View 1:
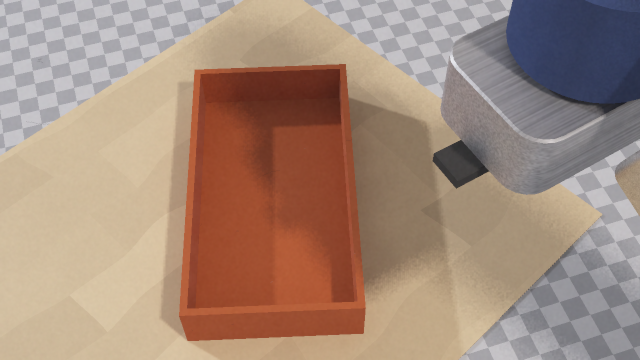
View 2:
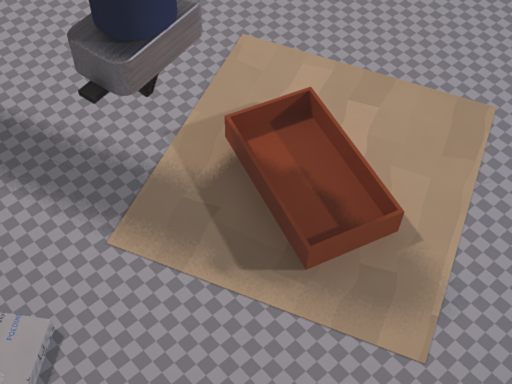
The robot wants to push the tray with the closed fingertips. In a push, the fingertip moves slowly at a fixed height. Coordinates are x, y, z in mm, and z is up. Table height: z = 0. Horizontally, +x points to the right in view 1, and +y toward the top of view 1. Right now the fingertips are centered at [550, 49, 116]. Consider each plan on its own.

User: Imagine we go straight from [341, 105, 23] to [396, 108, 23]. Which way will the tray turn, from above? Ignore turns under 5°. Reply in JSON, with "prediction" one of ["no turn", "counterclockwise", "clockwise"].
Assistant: {"prediction": "no turn"}

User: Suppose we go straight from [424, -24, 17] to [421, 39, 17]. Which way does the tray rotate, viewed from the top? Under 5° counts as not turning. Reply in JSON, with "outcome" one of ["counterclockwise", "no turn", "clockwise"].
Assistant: {"outcome": "no turn"}

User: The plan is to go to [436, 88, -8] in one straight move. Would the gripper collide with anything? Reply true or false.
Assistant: true

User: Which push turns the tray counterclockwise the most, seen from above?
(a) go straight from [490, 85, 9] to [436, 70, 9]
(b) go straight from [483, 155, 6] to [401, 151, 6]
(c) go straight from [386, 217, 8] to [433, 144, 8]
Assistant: (b)

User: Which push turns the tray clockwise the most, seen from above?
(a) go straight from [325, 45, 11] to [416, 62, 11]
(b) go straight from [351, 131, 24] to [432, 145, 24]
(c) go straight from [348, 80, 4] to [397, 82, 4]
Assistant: (b)
